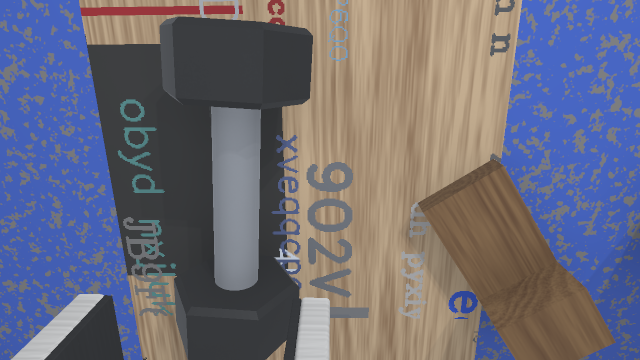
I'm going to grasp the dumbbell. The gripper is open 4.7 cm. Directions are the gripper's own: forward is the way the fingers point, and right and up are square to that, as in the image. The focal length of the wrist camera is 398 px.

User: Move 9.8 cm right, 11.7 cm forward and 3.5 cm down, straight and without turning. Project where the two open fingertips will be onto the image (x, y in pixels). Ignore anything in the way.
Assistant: (403, 247) and (486, 248)

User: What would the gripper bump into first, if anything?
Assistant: Nothing
